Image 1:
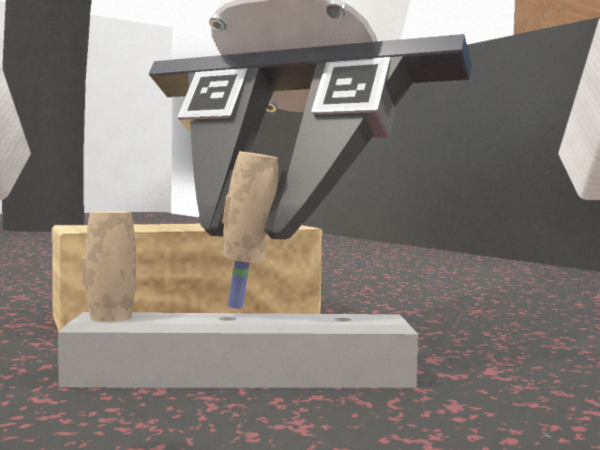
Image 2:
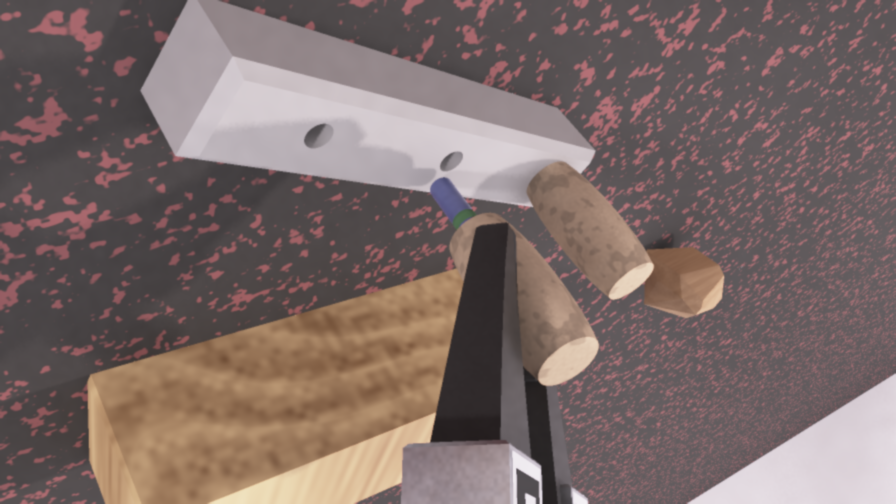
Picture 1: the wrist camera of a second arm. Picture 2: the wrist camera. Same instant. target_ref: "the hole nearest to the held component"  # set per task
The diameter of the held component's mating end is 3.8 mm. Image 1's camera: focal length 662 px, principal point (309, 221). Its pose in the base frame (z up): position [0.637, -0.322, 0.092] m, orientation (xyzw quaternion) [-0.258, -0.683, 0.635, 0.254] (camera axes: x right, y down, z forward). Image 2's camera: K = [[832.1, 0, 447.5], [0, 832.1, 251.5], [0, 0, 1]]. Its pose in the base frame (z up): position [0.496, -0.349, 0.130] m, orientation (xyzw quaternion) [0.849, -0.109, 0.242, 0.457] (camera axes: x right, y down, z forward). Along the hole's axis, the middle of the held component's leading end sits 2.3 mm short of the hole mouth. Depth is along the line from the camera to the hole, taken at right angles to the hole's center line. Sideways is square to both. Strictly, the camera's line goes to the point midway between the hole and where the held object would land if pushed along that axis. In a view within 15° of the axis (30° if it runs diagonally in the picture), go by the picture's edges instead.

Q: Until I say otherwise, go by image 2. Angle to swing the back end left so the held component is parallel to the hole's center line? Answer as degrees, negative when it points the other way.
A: 0
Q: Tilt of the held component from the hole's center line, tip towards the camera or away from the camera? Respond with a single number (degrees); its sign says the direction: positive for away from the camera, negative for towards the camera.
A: +9
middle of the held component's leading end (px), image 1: (235, 306)
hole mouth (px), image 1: (227, 318)
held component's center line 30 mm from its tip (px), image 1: (253, 186)
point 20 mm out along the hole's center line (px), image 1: (228, 236)
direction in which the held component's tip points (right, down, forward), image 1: [-0.16, 0.98, 0.13]
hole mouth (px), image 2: (451, 161)
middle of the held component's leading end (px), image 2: (440, 186)
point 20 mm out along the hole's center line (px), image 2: (520, 252)
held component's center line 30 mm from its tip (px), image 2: (538, 319)
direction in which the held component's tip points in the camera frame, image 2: [-0.45, -0.66, 0.60]
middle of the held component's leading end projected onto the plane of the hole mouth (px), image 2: (432, 176)
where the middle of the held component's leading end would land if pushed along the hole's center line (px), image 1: (235, 315)
